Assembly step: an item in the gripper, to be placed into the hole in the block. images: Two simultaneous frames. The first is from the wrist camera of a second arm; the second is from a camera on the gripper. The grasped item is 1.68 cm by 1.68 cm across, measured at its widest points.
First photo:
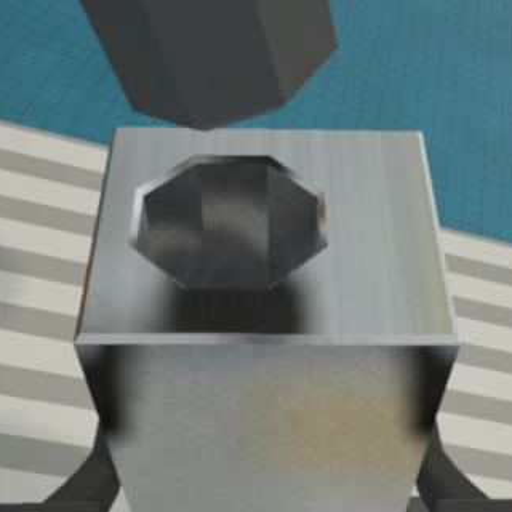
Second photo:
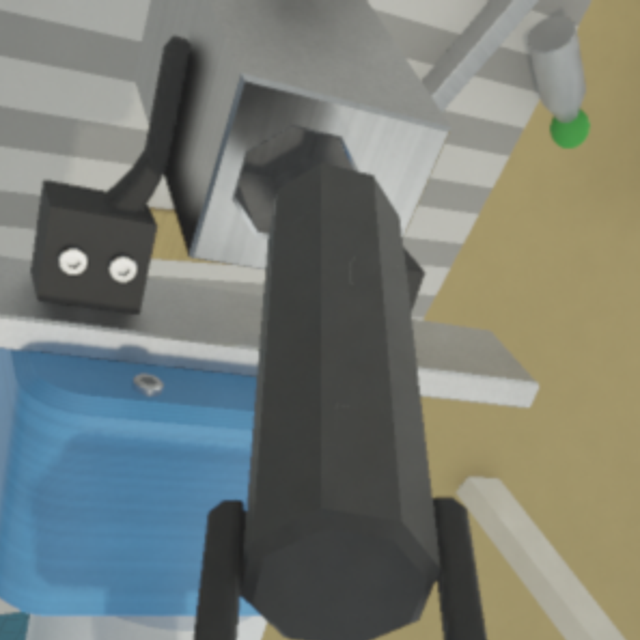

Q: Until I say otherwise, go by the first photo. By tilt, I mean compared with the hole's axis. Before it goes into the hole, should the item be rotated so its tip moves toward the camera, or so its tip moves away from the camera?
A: It should be rotated so its tip moves away from the camera.

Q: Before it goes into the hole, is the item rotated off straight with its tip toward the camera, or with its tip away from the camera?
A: It's rotated with its tip toward the camera.

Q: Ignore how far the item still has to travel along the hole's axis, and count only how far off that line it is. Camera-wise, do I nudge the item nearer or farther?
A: nearer

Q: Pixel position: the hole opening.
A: [229, 217]

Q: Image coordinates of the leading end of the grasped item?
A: [234, 69]

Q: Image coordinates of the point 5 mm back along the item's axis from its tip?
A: [214, 10]

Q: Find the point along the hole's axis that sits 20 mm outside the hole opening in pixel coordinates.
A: [217, 7]

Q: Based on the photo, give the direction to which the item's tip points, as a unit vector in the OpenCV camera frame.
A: [0.23, 0.55, 0.80]

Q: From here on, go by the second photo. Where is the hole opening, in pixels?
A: [297, 188]

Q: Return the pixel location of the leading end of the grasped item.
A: [333, 222]

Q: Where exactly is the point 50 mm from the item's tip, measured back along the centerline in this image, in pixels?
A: [337, 456]

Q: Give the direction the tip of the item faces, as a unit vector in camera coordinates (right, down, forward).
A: [-0.05, -0.69, 0.72]

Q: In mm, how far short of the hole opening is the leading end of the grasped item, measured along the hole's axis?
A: 13.3 mm

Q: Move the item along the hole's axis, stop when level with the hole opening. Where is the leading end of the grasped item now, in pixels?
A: [309, 171]

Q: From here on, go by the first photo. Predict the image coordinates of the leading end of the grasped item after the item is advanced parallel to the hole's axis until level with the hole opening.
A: [240, 197]
